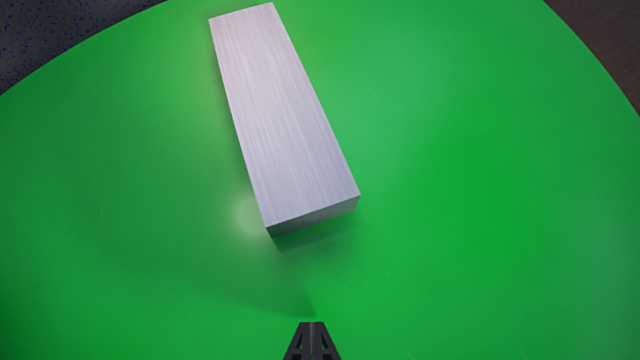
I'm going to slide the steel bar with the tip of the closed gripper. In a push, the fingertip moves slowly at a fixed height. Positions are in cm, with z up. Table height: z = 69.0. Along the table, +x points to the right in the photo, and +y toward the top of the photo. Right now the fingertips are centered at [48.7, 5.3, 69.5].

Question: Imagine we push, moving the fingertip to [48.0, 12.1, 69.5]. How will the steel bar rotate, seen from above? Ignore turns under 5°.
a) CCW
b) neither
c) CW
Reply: b
